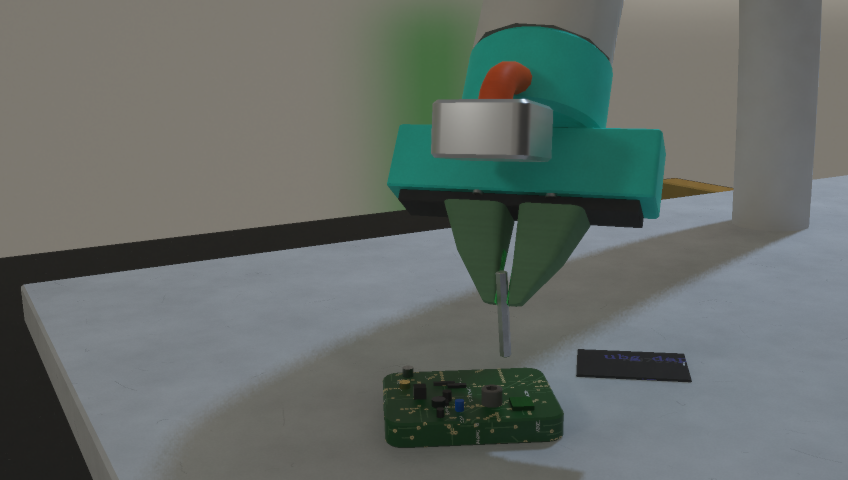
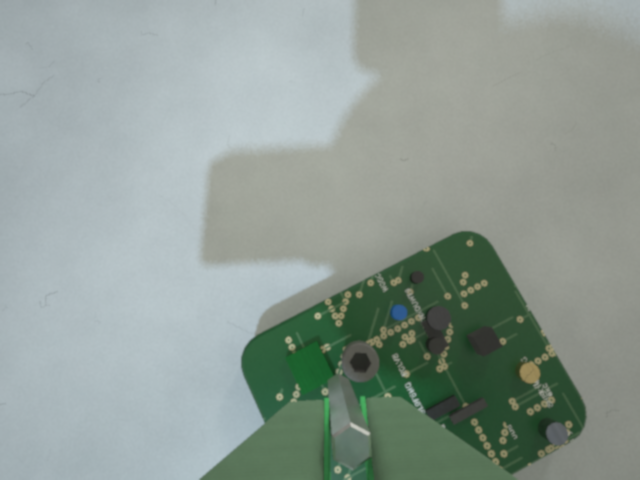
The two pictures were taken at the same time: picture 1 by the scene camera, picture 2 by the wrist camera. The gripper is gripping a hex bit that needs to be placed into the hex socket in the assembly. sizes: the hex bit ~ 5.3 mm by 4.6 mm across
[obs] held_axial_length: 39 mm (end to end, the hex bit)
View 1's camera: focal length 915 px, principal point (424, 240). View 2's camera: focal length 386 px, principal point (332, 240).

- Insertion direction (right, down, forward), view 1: [0.02, 0.98, 0.22]
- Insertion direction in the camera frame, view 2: [0.02, 0.16, 0.99]
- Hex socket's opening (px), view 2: (360, 362)
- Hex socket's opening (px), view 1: (491, 388)
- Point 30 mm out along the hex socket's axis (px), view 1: (491, 324)
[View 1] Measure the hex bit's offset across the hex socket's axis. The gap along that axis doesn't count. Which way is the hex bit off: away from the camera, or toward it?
away
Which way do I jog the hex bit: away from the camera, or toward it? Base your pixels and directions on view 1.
toward
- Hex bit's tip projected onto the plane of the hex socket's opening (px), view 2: (338, 373)
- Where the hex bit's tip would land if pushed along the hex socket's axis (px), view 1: (505, 387)
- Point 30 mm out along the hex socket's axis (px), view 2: (369, 387)
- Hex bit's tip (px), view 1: (505, 355)
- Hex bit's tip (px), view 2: (338, 385)
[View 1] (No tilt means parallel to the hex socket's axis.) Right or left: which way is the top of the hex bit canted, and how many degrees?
Left, 3 degrees
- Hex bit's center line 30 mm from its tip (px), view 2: (347, 425)
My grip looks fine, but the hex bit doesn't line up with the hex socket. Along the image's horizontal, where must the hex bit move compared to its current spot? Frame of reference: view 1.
To the left of it.
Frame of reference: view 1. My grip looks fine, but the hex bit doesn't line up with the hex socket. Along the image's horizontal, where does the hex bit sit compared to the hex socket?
To the right of it.
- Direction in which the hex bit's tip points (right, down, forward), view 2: [-0.02, 0.19, 0.98]
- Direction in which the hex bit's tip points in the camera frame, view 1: [0.07, 0.97, 0.22]
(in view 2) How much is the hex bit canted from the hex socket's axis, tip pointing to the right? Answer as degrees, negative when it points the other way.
-3
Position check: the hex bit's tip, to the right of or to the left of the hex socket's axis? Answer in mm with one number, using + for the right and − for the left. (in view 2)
-6
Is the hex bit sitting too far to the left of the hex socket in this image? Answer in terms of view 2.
Yes
